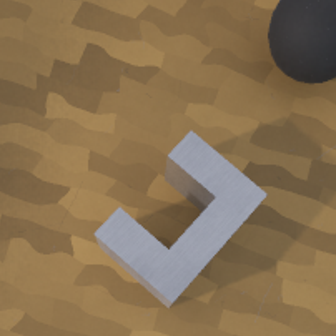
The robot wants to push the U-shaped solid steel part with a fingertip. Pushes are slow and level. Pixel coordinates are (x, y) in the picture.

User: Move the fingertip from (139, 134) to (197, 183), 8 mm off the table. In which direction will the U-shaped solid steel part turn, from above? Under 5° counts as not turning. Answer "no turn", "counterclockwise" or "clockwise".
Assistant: clockwise
